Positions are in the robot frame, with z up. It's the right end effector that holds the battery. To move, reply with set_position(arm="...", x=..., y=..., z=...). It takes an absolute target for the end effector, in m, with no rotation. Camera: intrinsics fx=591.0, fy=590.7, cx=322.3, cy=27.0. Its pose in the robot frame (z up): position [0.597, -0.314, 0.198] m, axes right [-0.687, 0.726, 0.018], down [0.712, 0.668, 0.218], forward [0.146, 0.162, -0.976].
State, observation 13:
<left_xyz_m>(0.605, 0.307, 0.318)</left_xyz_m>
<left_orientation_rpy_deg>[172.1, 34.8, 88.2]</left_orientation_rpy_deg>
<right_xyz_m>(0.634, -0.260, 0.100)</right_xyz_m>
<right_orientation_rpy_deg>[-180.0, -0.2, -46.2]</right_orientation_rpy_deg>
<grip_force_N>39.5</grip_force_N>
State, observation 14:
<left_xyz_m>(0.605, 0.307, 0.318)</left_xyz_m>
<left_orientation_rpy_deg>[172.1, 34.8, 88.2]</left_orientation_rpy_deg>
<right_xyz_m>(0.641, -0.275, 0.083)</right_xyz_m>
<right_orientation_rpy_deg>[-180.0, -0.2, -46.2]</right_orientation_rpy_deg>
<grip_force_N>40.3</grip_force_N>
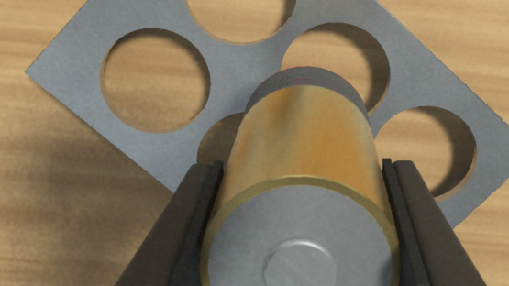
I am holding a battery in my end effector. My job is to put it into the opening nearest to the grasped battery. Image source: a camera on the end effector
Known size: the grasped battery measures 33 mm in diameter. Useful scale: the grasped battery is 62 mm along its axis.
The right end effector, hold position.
set_position(arm="right", x=0.641, y=-0.275, z=0.083)

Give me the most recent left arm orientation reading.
[172.1, 34.8, 88.2]
